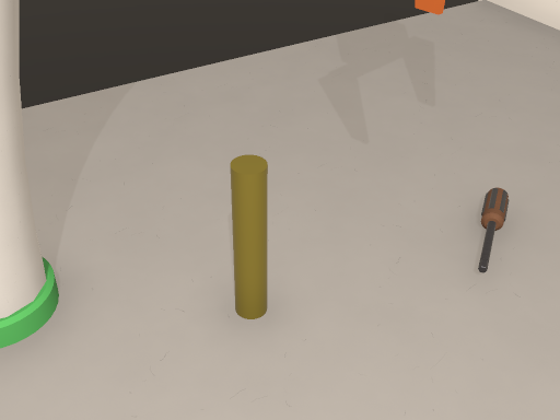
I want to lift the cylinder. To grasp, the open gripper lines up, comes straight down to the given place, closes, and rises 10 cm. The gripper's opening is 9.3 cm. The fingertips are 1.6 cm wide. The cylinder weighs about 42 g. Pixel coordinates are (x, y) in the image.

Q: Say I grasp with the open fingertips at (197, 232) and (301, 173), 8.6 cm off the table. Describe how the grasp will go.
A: It's held firmly, and lifts cleanly.
